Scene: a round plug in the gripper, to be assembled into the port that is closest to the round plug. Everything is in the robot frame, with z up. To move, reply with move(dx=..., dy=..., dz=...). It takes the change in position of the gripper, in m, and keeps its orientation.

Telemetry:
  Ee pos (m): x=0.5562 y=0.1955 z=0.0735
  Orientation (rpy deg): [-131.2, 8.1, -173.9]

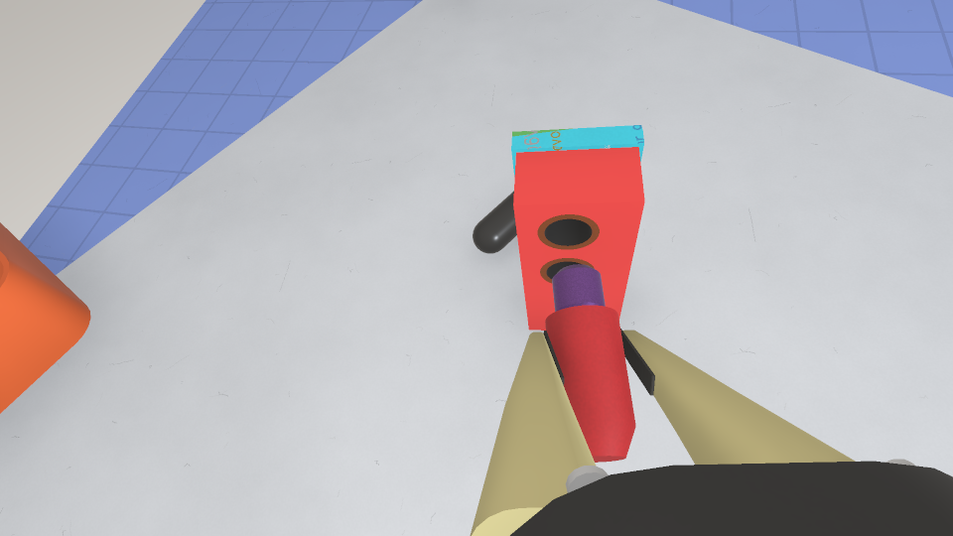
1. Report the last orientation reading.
[-131.2, 8.1, -173.9]

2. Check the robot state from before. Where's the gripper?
x=0.5562 y=0.1955 z=0.0735
